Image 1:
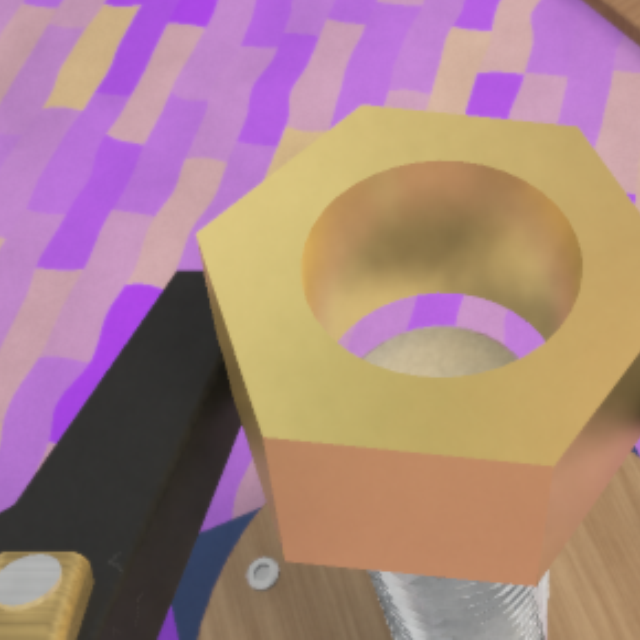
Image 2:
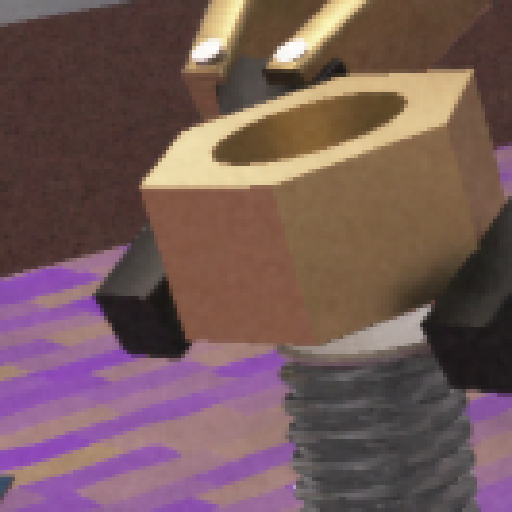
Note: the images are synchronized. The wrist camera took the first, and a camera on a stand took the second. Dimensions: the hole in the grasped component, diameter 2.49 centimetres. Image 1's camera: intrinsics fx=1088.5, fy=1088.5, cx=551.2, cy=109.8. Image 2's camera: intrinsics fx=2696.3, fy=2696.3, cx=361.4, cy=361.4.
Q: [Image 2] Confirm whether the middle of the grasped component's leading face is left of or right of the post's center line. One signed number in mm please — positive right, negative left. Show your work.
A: Leading end at [352, 281], post at [366, 328]
Gap along the axis ≈ 6.1 mm
Pushed straight on, it lands at [357, 328]
Its miss has a component of 8.6 px left
Scale that way ≈ 8.0 px/mm
Offset = 8.6 / 8.0 = 1.1 mm
So: -1.1

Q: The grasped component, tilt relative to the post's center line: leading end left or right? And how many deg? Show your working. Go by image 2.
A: Leading end at [352, 281]
20 mm back along its center line: [309, 130]
If it were straight, that would be at [332, 124]
The difference has a component of 23.5 px left
At about 8.18 px/mm, that's 23.5 / 8.18 = 2.9 mm
Its tail end leans asin(2.9 / 20) = 8° that way, so its leading end points right
So: Right, 8 degrees

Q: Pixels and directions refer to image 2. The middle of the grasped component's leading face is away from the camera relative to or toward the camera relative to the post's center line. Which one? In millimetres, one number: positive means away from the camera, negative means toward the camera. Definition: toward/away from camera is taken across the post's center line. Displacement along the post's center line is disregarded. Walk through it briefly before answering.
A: Image 2: leading end at [352, 281], post at [366, 328]
Image 1: leading end at [441, 390], post at [434, 419]
Let g be the gap along the axis, d the offset away from image 2's camera, and s the offset to the right in image 2
s ≈ -1.1 mm
In image 2 it looks 6.0 mm out along the axis: 0.96 g + 0.27 d = 6.0
In image 1 it looks 2.6 mm out along the axis: 0.43 g - 0.82 d - 0.38 s = 2.6
Solving: g = 6.1 mm, d = 0.5 mm
So: 0.5

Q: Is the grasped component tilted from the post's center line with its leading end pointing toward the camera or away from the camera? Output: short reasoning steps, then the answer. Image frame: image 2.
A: If it were straight, the grasped component would be seen about 76° from end-on
It's seen about 73° from end-on
Its tail end leans 76 - 73 = 3° toward the camera, so its leading end points away from the camera
So: Away
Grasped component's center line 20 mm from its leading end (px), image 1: [443, 261]
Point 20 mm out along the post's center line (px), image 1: [417, 323]
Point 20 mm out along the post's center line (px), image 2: [347, 172]
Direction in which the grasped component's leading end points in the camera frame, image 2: [0.26, 0.91, 0.33]
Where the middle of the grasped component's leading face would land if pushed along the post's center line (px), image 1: [445, 416]

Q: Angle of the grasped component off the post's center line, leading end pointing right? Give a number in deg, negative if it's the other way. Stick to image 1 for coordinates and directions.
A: -6

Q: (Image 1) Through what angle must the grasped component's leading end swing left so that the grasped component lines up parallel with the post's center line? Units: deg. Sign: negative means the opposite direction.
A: -6
